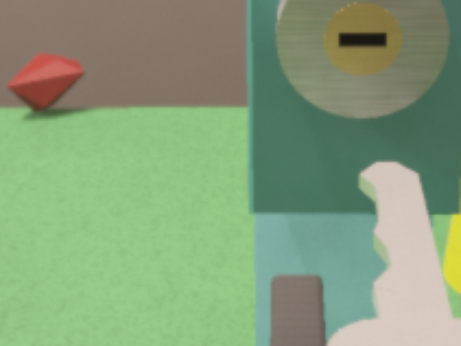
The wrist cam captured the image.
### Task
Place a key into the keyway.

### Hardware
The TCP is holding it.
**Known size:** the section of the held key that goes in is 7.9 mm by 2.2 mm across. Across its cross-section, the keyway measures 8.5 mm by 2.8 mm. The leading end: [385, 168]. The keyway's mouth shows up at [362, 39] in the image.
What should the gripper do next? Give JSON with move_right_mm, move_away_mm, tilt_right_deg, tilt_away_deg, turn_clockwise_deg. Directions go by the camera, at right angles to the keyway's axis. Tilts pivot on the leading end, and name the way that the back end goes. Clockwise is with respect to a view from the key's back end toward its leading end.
{"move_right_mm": -0.1, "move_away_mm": 0.0, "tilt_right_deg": 0, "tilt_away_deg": 0, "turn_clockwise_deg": 0}
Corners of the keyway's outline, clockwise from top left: [338, 32], [386, 32], [386, 46], [338, 46]
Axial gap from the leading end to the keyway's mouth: 42 mm
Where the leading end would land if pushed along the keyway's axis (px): [363, 39]
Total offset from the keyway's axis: 0 mm
